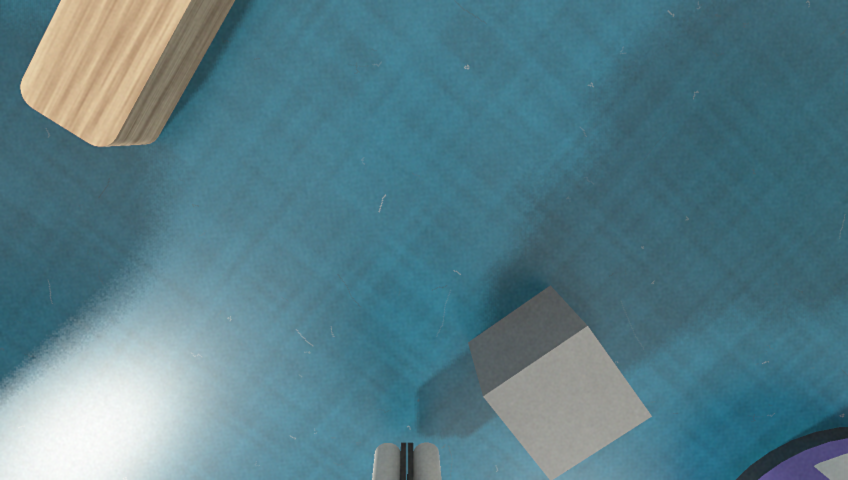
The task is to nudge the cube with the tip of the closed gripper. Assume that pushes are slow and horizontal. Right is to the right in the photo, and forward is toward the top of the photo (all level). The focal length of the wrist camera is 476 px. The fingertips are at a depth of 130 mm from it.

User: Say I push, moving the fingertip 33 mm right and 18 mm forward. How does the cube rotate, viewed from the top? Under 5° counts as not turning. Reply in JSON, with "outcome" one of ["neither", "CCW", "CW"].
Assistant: {"outcome": "CCW"}

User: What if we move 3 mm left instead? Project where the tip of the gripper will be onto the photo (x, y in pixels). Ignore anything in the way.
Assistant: [395, 470]
